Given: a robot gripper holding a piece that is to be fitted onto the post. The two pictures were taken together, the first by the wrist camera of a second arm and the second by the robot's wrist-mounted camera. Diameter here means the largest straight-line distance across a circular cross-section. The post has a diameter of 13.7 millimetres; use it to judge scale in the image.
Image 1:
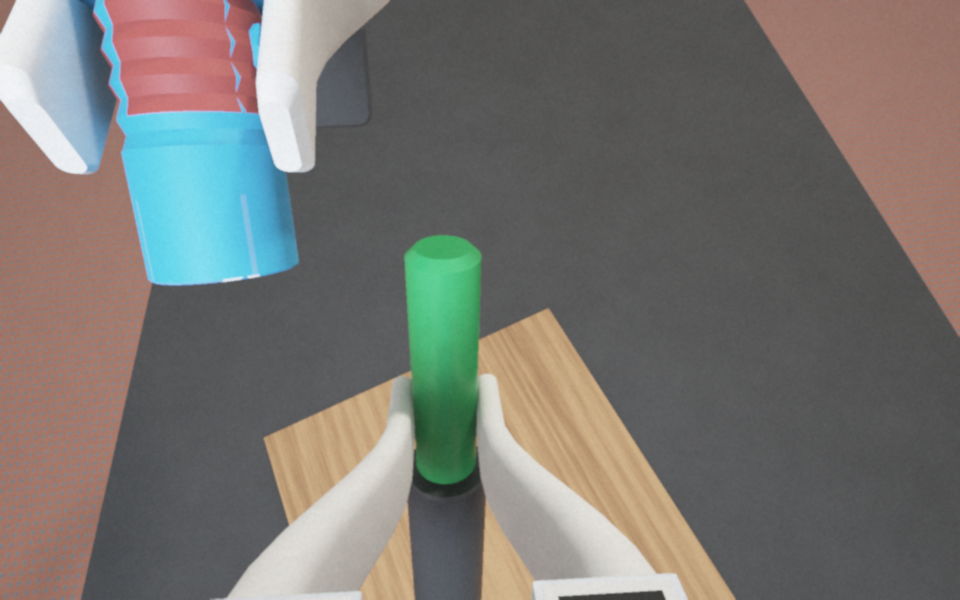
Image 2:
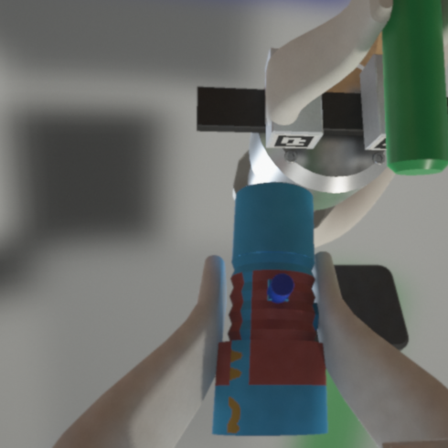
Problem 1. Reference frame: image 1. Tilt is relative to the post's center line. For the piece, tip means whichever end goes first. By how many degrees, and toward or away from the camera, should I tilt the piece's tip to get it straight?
18 degrees, away from the camera.
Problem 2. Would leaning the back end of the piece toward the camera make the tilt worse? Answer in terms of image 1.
No
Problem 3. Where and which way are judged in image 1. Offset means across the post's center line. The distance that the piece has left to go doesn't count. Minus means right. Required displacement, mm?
-32.9 mm
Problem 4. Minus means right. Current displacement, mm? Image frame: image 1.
32.9 mm
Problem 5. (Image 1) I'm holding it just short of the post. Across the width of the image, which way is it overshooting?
To the left.
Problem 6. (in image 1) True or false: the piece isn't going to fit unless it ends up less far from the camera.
False
